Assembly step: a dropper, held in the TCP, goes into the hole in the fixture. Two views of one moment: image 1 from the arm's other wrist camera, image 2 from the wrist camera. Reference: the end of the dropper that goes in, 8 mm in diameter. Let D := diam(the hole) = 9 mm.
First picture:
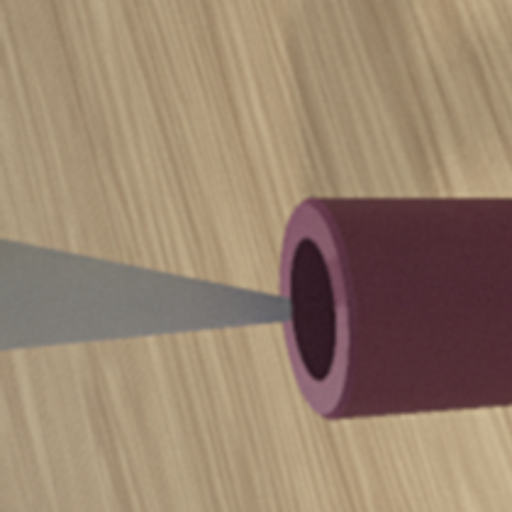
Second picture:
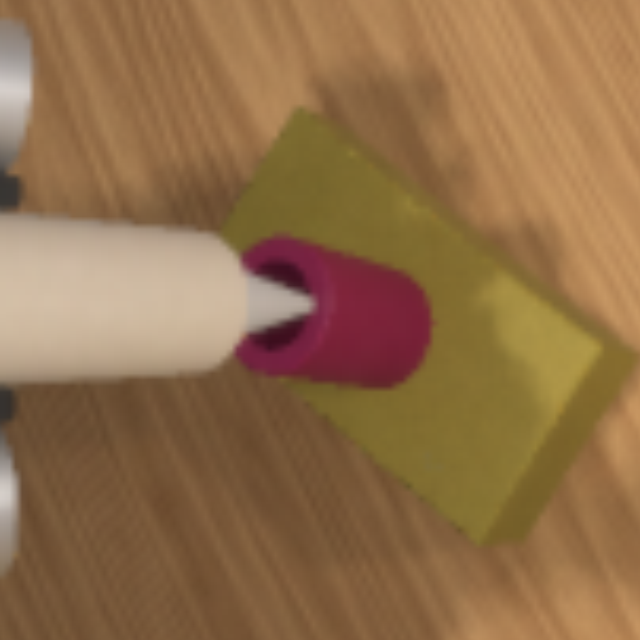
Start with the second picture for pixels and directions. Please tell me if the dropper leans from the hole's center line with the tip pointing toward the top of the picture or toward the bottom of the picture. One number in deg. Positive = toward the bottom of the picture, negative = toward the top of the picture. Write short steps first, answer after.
Tip at (307, 305)
30 mm back along its center line: (130, 301)
If it were straight, that would be at (133, 264)
The difference has a component of 35.9 px toward the bottom of the picture
At about 12.5 px/mm, that's 35.9 / 12.5 = 2.9 mm
Its tail end leans asin(2.9 / 30) = 6° that way, so its tip points toward the top of the picture
So: -6
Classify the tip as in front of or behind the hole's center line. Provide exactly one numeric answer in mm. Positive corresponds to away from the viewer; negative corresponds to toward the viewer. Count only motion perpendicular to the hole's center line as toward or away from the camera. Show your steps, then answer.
The second picture: tip at (307, 305), hole at (273, 304)
The first picture: tip at (287, 309), hole at (312, 309)
Let g be the gap along the axis, d the offset away from the second picture's camera, and s the offset downward in the second picture
s ≈ -0.7 mm
In the second picture it looks -3.5 mm out along the axis: 0.54 g + 0.84 d = -3.5
In the first picture it looks 1.4 mm out along the axis: 0.96 g - 0.27 d - 0.05 s = 1.4
Solving: g = 0.2 mm, d = -4.3 mm
So: -4.3
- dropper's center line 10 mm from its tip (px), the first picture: (102, 300)
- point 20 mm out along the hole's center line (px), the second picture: (162, 280)
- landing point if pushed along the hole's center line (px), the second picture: (308, 305)
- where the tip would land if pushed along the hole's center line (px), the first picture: (291, 309)
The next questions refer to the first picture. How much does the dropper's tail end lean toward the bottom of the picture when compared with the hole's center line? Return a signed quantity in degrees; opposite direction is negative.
-6
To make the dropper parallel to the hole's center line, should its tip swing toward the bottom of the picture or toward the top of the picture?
up
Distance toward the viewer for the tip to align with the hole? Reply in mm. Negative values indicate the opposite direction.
4.3
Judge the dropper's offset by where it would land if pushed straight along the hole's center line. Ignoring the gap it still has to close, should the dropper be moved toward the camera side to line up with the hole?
Yes
